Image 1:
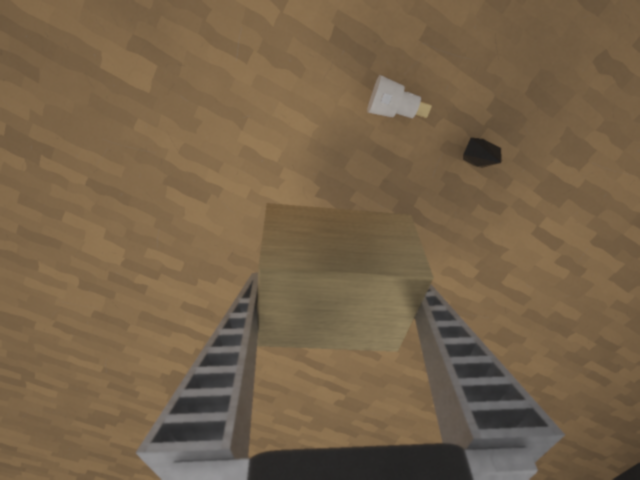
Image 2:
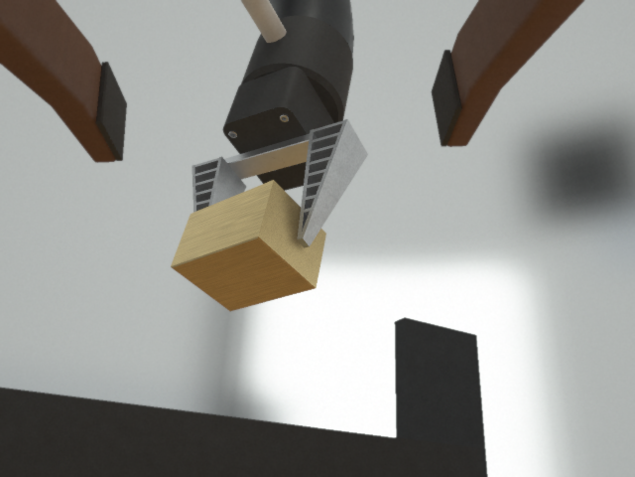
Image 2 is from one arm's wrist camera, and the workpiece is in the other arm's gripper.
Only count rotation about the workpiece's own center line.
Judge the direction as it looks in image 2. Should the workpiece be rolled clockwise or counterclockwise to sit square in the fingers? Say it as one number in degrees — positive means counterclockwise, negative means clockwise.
-7.9
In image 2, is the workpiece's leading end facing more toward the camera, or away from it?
toward
